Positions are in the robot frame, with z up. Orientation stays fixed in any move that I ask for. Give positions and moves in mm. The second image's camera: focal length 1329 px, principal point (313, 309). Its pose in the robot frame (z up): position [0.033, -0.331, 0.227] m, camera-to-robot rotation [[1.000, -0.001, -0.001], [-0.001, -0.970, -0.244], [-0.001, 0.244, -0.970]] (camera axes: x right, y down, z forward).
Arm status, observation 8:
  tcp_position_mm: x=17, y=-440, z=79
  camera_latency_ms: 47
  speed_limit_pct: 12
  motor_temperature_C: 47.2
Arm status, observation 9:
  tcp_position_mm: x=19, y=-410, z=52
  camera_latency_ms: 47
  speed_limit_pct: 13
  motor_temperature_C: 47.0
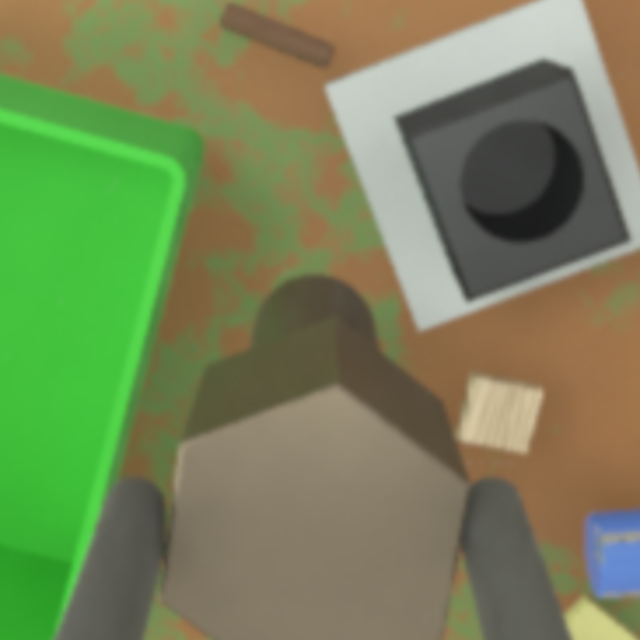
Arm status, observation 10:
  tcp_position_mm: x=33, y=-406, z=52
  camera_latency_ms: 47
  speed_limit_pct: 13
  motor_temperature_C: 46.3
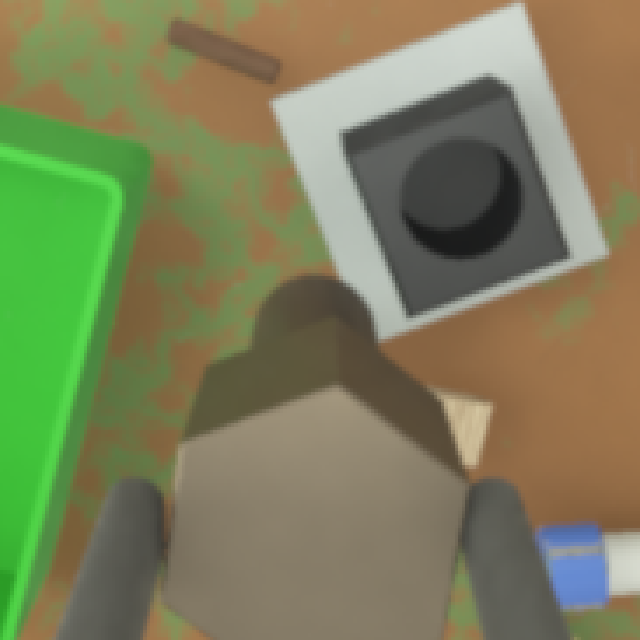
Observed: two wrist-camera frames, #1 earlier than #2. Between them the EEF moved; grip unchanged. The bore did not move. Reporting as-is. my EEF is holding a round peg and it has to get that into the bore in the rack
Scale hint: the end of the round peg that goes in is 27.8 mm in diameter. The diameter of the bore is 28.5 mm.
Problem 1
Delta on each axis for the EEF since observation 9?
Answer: x=14, y=4, z=0
